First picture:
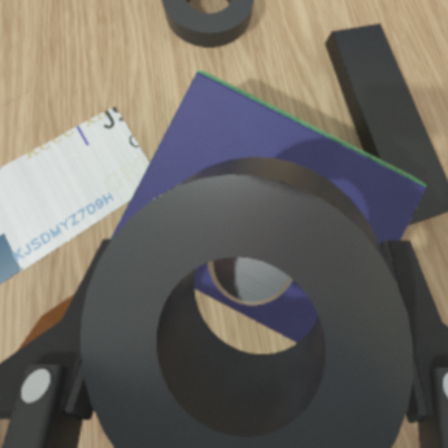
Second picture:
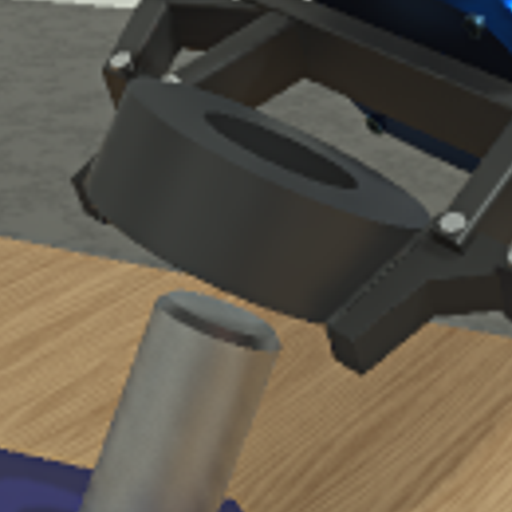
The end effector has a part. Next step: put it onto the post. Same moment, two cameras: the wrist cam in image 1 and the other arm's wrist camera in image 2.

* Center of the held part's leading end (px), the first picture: (257, 285)
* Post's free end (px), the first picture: (251, 262)
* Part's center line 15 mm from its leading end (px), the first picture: (245, 326)
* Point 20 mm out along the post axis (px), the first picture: (243, 306)
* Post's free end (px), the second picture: (222, 313)
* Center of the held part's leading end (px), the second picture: (235, 248)
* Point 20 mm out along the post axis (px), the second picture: (260, 213)
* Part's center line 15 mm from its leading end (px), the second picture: (268, 176)
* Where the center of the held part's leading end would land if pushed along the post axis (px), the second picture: (213, 307)
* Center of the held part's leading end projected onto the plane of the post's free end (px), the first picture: (261, 261)
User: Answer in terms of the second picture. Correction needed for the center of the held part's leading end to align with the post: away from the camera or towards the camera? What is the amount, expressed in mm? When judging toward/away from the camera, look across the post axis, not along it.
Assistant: 2 mm towards
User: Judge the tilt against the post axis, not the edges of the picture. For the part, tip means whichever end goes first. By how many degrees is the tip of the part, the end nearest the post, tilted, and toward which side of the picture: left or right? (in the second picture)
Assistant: 3.6° to the left
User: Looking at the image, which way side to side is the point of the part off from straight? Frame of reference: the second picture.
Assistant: Left
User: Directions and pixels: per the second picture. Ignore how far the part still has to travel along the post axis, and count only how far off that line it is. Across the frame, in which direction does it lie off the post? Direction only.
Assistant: left
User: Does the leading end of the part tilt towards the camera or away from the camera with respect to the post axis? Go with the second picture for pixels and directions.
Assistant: Away
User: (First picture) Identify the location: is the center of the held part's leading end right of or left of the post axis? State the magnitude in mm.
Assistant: 2 mm right
